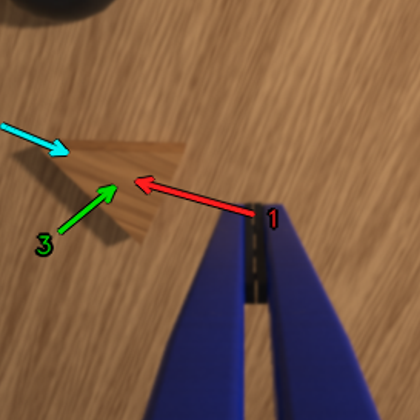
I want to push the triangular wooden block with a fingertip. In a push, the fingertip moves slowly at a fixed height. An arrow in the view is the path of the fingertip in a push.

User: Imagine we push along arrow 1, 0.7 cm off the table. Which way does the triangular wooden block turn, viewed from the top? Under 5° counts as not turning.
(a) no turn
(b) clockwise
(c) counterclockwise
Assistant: a
